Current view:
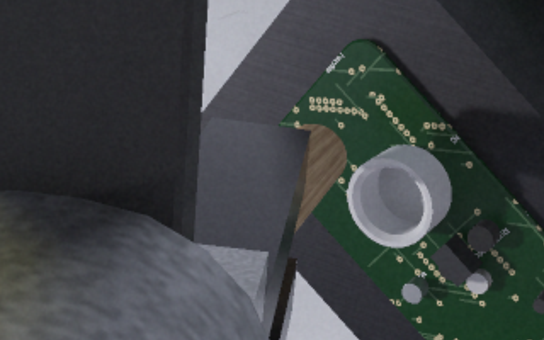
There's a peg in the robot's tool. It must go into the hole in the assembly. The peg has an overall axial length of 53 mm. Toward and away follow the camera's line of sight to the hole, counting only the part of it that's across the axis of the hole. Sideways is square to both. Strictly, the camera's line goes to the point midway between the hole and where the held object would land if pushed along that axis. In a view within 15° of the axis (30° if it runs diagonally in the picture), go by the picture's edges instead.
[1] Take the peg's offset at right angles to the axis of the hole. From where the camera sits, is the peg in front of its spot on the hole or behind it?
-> behind

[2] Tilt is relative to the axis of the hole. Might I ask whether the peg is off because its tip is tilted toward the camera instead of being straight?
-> No

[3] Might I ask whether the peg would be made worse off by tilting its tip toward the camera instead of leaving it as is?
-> No
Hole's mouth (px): [389, 203]
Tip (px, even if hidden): [317, 151]
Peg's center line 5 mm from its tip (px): [311, 159]
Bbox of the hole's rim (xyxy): [357, 169, 421, 237]
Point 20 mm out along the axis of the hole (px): [351, 231]
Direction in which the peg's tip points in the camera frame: [0.19, -0.42, 0.89]
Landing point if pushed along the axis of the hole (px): [334, 143]
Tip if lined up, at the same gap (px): [374, 214]
